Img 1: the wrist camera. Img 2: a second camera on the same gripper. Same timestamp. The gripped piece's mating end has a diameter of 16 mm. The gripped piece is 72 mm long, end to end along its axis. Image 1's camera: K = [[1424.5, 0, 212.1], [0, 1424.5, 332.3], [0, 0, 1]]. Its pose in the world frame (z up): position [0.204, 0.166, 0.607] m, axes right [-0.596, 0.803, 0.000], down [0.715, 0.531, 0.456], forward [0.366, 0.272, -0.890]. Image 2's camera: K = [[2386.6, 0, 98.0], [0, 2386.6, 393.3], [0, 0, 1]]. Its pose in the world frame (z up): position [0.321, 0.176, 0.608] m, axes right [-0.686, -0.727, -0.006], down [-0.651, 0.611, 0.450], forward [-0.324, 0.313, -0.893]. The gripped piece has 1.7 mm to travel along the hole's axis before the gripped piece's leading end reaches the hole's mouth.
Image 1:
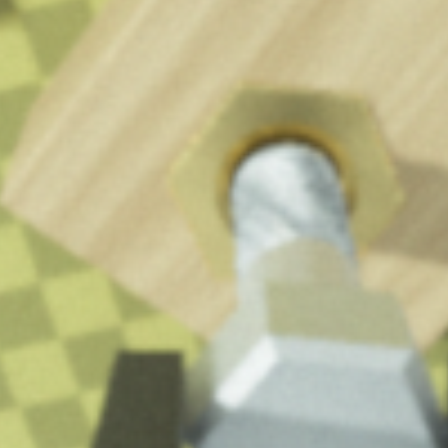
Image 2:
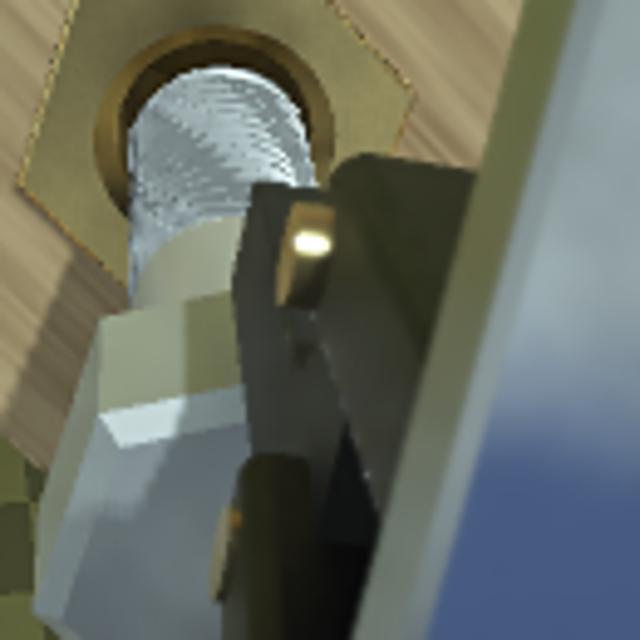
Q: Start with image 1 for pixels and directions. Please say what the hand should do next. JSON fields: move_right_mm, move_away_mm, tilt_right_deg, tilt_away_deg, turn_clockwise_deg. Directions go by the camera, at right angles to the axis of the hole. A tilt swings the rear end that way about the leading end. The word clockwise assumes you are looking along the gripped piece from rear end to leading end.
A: {"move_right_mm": 0.0, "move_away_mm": 0.2, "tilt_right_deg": 0, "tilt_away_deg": 0, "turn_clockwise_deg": 0}
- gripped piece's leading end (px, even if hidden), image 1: [287, 194]
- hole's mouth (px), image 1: [286, 191]
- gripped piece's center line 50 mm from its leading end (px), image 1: [308, 354]
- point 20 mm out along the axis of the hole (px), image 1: [293, 245]
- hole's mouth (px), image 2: [214, 141]
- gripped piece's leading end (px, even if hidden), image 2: [218, 149]
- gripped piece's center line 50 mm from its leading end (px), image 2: [244, 411]
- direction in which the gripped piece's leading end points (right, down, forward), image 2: [0.01, -0.45, 0.89]
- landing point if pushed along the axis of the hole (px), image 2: [217, 142]
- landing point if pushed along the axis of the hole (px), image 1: [286, 190]
